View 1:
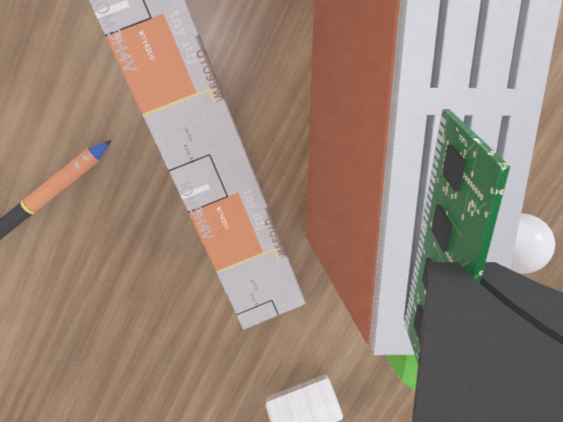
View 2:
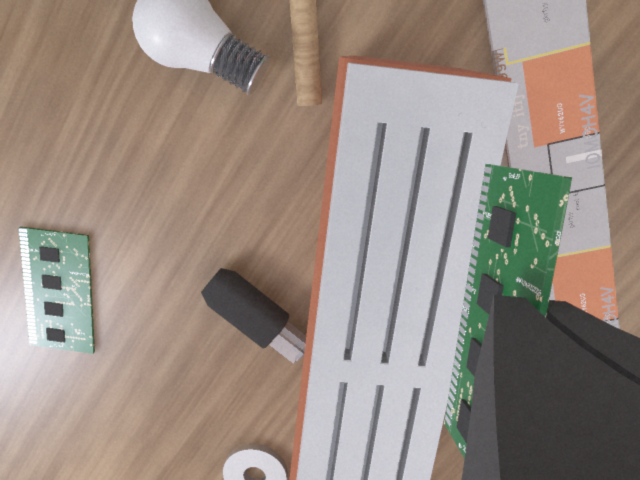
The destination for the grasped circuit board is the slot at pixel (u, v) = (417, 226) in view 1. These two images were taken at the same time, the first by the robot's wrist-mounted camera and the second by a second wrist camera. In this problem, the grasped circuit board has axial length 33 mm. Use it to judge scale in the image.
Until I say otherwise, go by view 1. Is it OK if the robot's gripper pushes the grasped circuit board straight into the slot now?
No. Swing the grasped circuit board's back end 2° right and 8° up in the image, pivoting on its leading end. Shift the grasped circuit board 3 mm right and 5 mm down in the image. Then slide it straight in.
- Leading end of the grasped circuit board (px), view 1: [424, 228]
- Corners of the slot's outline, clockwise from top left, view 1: [426, 117], [434, 117], [410, 320], [403, 320]
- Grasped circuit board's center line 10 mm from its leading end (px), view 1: [435, 250]
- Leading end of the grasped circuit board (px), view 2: [466, 299]
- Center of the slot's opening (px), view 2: [443, 258]
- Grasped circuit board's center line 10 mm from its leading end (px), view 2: [483, 314]
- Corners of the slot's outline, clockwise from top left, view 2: [463, 134], [472, 135], [426, 364], [418, 364]
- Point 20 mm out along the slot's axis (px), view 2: [466, 292]
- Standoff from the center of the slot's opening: 13 mm
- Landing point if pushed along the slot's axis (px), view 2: [451, 276]
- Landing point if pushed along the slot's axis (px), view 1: [409, 210]
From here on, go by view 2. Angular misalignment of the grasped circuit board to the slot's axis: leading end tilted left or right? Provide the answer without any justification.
Left
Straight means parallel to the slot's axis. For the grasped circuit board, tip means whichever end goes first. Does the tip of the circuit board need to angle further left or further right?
Further right
